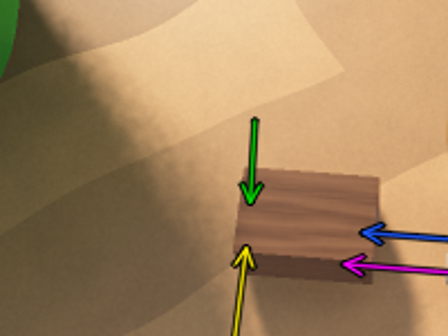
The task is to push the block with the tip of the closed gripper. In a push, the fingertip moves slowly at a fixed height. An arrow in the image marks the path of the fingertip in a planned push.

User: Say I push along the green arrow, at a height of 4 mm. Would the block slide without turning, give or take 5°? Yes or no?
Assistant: No
